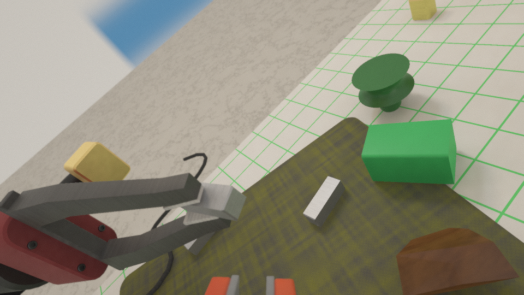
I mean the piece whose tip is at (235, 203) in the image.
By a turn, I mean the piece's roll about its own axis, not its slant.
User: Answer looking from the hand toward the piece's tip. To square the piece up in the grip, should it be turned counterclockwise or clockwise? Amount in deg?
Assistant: Counterclockwise, 7°
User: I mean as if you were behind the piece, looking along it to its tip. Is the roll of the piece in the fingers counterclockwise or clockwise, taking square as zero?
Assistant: Clockwise
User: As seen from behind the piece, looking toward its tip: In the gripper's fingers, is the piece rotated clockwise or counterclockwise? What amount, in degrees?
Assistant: Clockwise, 7°
